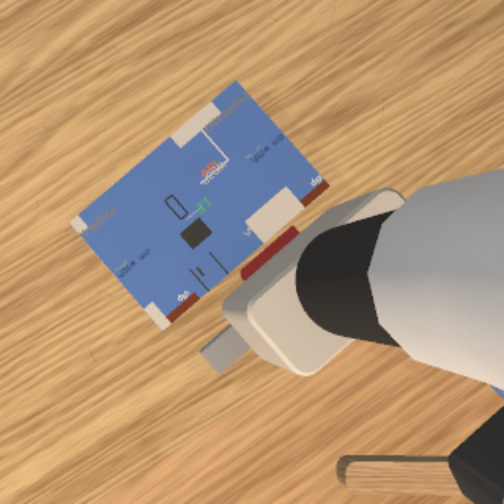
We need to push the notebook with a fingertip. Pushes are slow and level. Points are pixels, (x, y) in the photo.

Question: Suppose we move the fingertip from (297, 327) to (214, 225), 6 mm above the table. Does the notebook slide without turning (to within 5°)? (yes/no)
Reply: yes
